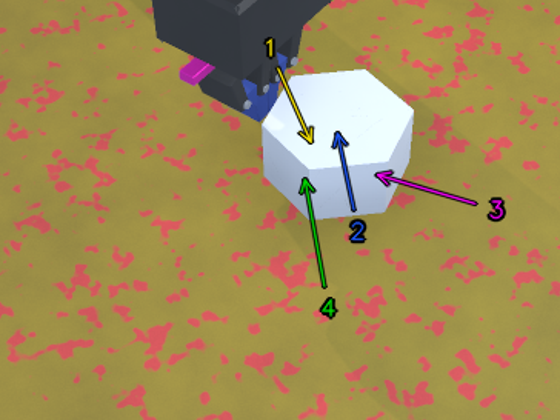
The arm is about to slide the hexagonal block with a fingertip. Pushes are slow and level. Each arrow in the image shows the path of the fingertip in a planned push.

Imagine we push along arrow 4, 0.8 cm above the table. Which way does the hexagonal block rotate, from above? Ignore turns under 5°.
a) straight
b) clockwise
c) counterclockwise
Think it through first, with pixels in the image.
The push goes from (324, 286) to (305, 179).
In the image, it goes mostly up.
The center of mass is at (337, 143). Projected to the push's height, it's at (337, 157).
The push's line passes left of the center of mass.
Pushing up, left of the center of mass, turns it clockwise.
Answer: b
